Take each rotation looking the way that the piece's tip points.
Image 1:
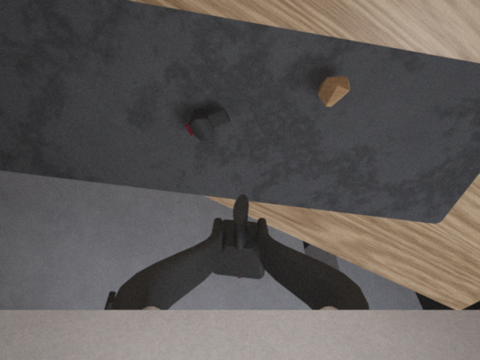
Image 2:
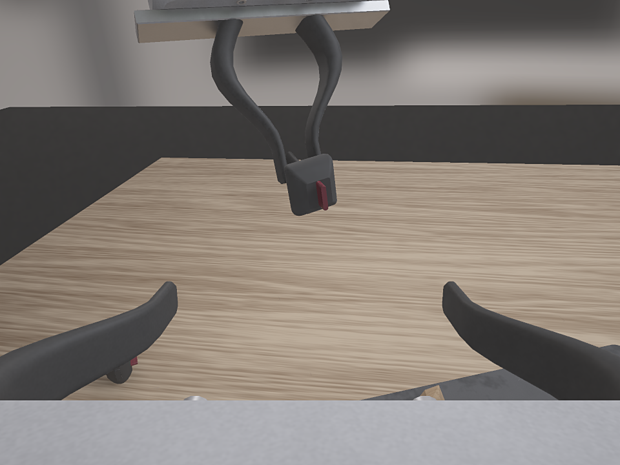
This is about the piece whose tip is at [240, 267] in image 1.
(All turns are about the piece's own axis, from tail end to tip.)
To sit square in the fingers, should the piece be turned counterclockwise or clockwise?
counterclockwise
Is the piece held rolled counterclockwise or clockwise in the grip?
clockwise
